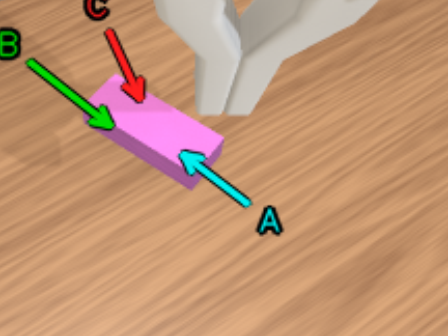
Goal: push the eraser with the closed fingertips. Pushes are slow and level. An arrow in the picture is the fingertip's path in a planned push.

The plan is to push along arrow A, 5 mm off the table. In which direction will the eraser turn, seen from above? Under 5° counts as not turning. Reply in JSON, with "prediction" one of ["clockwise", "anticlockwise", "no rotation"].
{"prediction": "no rotation"}

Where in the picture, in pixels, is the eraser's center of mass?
(152, 130)

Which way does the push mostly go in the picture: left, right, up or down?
left
